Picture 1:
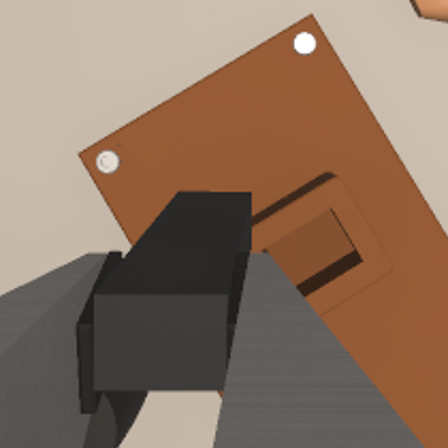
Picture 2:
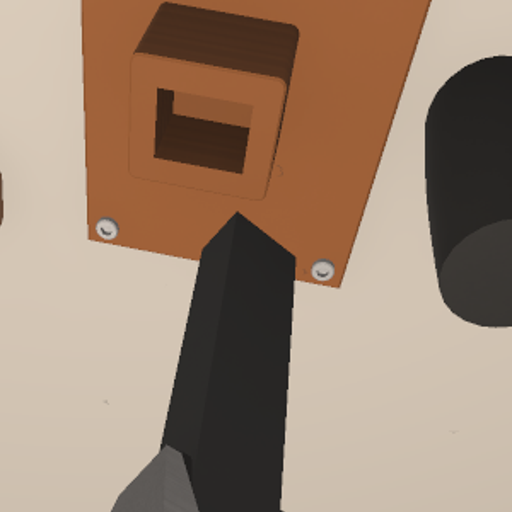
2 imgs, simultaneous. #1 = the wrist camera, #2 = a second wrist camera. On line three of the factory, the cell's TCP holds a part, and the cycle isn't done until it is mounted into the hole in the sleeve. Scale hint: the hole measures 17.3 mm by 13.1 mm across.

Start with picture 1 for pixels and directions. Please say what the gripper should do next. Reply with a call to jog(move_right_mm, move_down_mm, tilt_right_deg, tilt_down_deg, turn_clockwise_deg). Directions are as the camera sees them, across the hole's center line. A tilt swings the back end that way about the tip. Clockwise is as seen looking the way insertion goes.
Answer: jog(20.2, 8.7, 1, -4, -31)

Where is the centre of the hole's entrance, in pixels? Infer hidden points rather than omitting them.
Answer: [312, 255]

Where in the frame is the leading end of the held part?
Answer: [215, 218]

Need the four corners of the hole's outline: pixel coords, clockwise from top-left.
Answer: [261, 250], [331, 207], [363, 261], [293, 304]

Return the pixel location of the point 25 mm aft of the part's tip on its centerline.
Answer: [204, 242]

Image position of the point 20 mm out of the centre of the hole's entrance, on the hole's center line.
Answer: [318, 271]

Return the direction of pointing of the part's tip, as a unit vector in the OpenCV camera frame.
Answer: [0.01, 0.00, 1.00]

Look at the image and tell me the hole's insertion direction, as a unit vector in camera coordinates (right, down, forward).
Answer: [-0.02, 0.07, 1.00]

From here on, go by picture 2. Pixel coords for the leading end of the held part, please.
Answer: [249, 252]

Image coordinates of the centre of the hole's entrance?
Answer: [201, 132]

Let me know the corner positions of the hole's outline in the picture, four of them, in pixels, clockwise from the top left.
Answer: [157, 87], [253, 105], [242, 174], [153, 157]

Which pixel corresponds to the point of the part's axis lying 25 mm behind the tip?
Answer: [237, 334]

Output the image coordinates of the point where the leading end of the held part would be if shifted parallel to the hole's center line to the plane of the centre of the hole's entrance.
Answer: [254, 229]

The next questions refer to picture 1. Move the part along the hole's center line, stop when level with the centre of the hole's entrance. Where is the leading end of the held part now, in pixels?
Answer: [216, 214]

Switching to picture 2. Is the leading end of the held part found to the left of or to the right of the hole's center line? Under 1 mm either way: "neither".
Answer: Right

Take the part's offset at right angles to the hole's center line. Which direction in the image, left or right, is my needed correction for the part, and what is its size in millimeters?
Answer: Left, 15 mm
